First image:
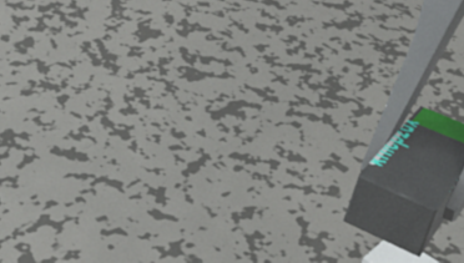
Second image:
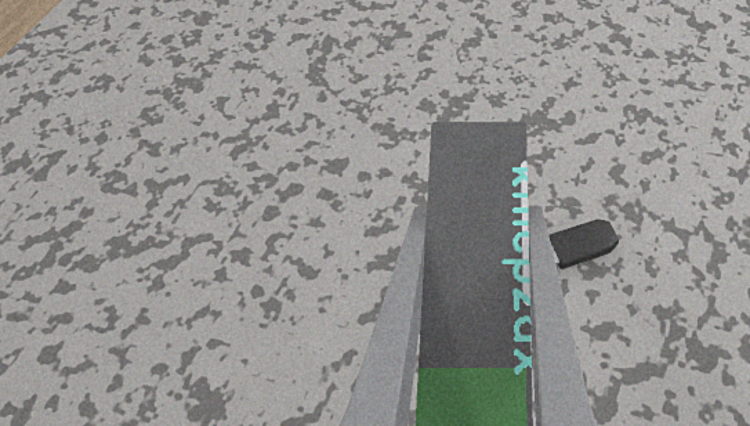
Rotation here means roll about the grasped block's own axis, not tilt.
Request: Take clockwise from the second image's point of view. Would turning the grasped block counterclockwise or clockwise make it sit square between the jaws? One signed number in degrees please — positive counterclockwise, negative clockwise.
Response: 0
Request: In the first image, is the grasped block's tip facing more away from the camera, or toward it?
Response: Toward
